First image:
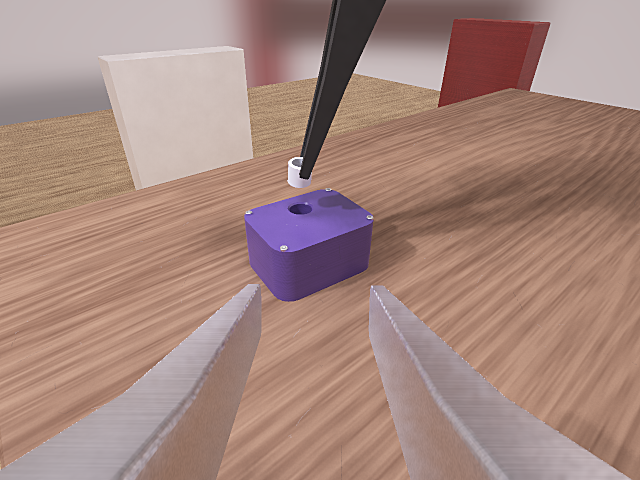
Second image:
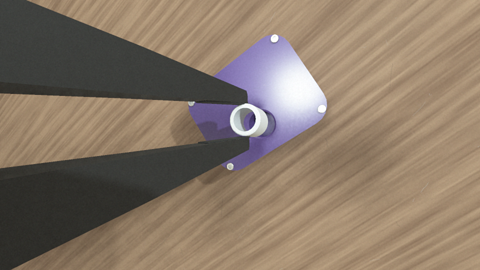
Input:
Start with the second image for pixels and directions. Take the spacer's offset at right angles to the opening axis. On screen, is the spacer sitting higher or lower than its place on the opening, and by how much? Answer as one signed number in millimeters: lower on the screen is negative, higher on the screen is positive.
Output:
+2 mm
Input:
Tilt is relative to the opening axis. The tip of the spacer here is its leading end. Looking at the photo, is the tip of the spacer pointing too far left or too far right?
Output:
It's pointing too far right.
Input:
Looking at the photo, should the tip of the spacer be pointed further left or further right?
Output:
It should be pointed further left.
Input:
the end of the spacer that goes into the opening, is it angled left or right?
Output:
right
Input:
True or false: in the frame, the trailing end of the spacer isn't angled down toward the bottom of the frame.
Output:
True
